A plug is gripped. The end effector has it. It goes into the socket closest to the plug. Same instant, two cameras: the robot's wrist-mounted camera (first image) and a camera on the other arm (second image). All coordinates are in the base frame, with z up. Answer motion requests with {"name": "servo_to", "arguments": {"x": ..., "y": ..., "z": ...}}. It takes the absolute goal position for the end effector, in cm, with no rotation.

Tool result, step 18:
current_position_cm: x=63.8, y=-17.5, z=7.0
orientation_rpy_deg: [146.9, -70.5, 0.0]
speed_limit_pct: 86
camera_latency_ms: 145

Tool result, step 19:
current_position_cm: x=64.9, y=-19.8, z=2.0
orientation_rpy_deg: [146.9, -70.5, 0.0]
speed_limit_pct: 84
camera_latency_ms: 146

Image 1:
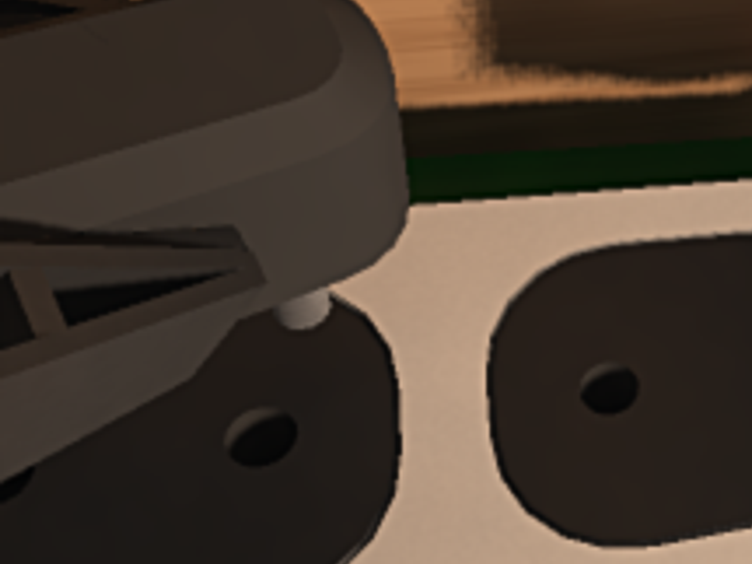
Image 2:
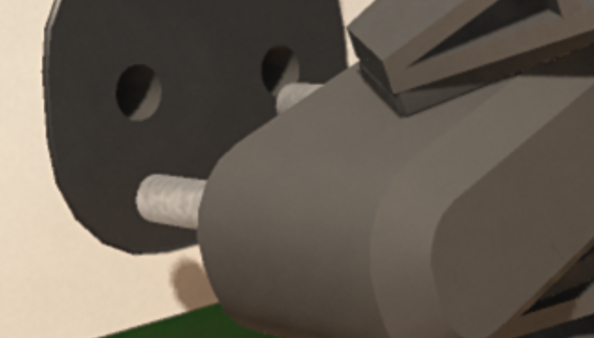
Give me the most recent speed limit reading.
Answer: 84%
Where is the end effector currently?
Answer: x=64.9, y=-19.8, z=2.0
